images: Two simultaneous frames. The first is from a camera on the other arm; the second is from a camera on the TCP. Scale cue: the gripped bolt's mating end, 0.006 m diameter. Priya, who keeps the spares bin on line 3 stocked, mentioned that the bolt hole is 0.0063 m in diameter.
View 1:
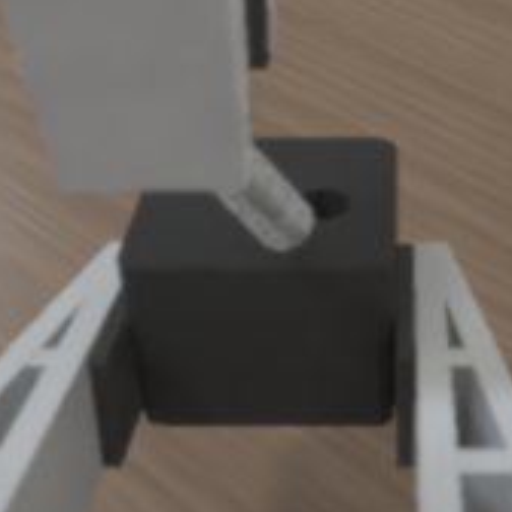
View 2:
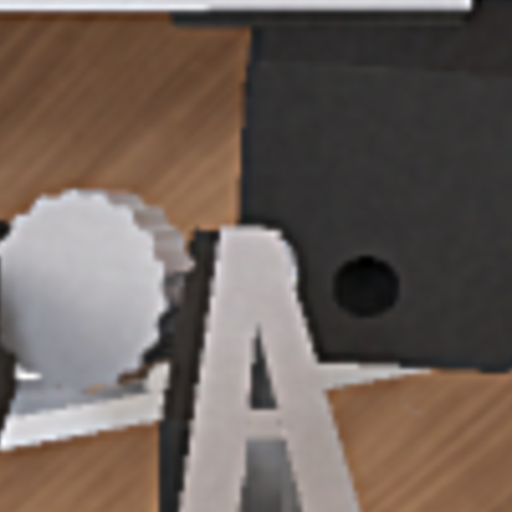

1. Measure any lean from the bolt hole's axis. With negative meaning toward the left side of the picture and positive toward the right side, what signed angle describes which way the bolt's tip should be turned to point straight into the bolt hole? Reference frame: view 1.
-24°
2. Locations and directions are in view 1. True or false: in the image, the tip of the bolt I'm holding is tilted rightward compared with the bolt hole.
True
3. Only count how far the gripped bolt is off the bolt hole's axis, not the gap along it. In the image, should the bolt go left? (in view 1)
No
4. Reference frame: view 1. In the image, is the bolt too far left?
Yes
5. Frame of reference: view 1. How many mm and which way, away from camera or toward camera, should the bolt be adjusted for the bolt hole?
8.6 mm away from the camera.
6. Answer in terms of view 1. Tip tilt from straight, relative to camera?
21° away from the camera.
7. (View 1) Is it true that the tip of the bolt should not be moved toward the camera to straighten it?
No
